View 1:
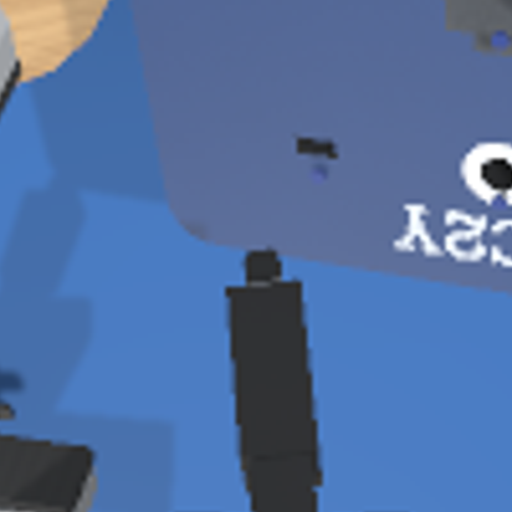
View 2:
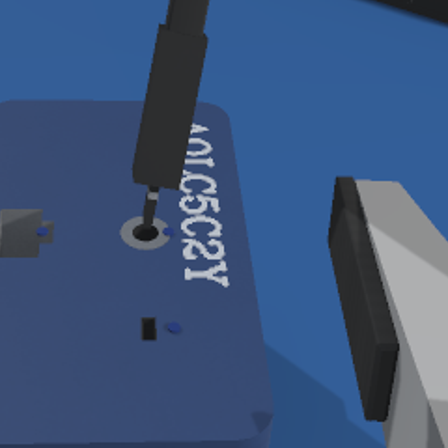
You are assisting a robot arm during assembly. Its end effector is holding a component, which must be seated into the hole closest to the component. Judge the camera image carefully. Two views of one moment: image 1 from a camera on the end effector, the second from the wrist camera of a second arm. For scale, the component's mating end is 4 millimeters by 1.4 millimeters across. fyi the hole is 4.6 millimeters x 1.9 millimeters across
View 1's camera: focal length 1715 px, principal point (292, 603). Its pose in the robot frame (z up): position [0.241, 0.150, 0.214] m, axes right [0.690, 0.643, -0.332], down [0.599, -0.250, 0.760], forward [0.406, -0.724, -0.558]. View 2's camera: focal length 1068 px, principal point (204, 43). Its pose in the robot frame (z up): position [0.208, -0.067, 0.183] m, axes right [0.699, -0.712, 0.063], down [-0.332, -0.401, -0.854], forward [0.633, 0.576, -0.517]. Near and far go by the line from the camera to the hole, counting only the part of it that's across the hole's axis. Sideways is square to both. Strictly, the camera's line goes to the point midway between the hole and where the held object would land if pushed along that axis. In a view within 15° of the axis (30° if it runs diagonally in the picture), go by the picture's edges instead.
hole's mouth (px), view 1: (316, 147)
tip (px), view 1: (261, 253)
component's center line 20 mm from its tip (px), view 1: (275, 398)
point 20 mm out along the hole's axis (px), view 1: (258, 256)
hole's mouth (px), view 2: (148, 328)
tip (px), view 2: (146, 225)
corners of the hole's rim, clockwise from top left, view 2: (142, 317), (154, 317), (155, 339), (142, 339)
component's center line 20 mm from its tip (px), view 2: (171, 94)
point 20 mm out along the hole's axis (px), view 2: (153, 231)
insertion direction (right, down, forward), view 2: [-0.06, 0.85, 0.52]
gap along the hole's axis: 20.5 mm
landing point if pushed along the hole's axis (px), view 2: (141, 325)
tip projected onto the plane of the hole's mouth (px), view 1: (320, 140)

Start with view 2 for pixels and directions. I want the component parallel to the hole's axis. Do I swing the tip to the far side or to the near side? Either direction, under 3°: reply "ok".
far side

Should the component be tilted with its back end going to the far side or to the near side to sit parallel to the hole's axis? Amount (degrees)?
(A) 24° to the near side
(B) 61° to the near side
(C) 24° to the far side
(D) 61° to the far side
A

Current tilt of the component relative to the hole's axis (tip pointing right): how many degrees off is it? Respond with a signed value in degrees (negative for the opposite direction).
-8

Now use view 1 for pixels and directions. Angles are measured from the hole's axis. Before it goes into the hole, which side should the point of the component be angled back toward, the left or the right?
It should be angled back toward the right.

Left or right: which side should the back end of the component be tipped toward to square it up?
Left

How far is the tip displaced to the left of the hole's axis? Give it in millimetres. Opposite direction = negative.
-0.1

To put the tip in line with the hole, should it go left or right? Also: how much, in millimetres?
0.1 mm left
